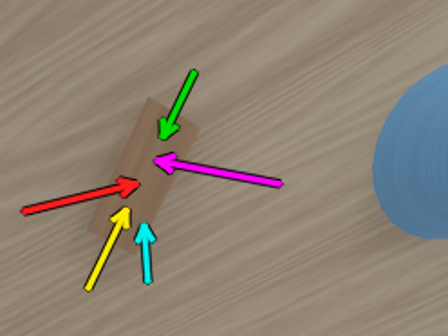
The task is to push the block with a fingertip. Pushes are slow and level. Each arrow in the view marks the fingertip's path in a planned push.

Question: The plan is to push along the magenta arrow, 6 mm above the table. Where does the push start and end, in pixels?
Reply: From (279, 183) to (157, 160)

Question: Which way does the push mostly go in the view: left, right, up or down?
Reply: left

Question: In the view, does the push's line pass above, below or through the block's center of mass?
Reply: Above it

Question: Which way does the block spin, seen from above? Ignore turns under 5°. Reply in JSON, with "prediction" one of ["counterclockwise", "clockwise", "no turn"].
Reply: {"prediction": "counterclockwise"}
